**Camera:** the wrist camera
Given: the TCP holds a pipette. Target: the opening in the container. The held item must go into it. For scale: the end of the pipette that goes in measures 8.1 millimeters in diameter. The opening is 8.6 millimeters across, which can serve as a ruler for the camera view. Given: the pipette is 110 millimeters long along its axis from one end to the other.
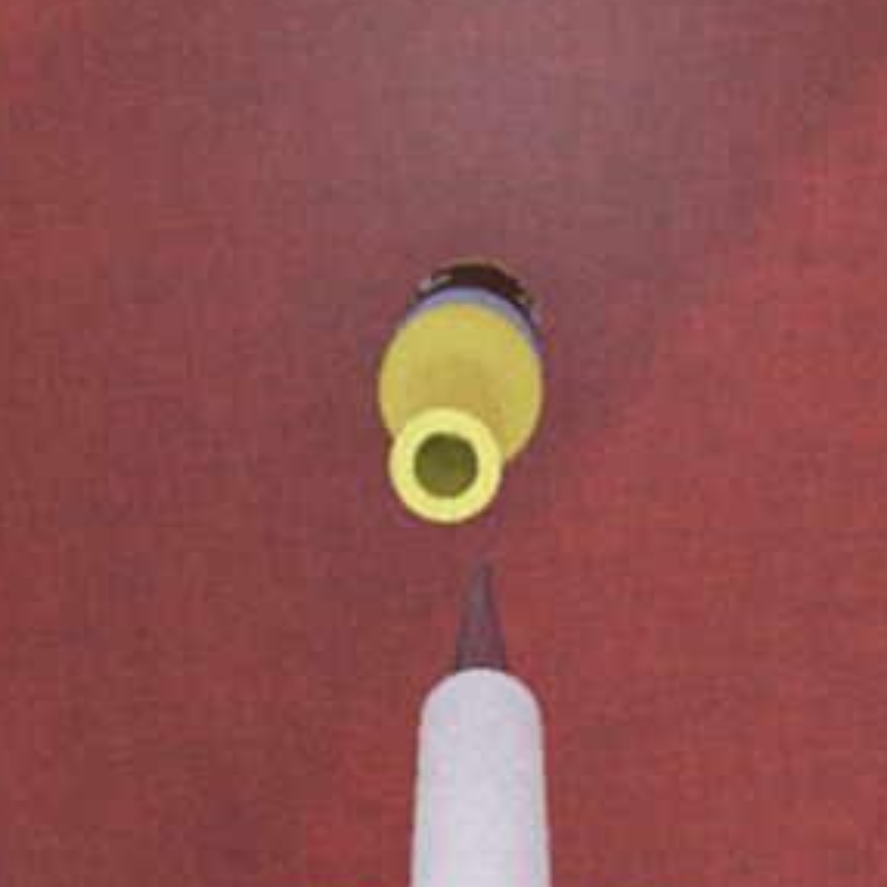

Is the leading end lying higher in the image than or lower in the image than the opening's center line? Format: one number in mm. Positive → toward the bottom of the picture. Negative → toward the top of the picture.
9
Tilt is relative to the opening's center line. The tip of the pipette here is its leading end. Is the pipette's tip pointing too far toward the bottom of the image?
No
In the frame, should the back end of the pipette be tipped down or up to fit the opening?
up
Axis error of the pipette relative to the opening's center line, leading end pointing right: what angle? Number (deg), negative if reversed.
-1
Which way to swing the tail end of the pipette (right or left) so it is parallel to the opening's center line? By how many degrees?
1° left
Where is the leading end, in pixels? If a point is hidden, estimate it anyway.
(480, 565)
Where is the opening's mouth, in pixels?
(445, 465)
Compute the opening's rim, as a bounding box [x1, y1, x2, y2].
[412, 431, 479, 499]
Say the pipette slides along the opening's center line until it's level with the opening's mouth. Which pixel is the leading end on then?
(482, 541)
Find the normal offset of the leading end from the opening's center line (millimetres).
11
